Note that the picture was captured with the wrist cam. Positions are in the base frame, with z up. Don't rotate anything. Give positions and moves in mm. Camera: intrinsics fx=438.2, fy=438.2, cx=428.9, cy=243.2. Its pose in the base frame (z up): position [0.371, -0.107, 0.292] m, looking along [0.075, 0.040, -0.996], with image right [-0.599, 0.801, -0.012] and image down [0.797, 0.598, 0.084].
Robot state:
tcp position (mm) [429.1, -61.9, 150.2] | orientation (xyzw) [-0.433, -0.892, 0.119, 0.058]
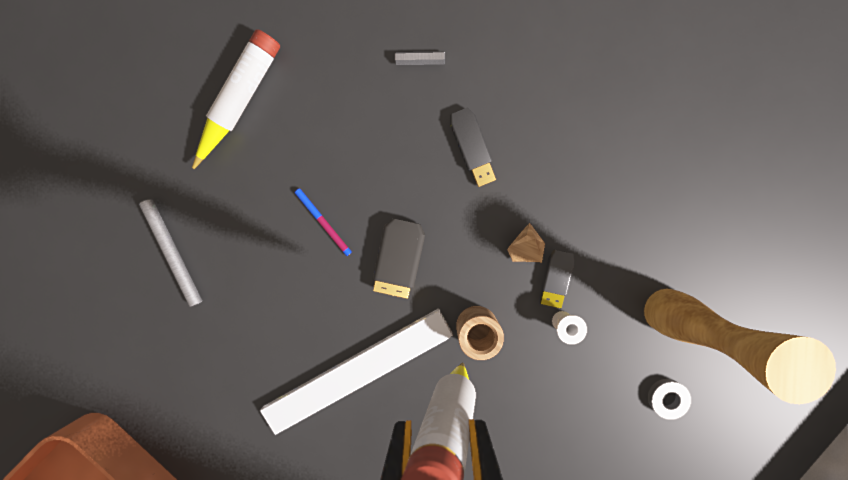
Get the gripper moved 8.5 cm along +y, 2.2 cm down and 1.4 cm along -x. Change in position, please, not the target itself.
[-14.0, 85.0, -22.0]
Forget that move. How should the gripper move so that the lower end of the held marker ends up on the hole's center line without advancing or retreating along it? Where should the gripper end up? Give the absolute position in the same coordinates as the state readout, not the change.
[424.1, -46.7, 150.2]
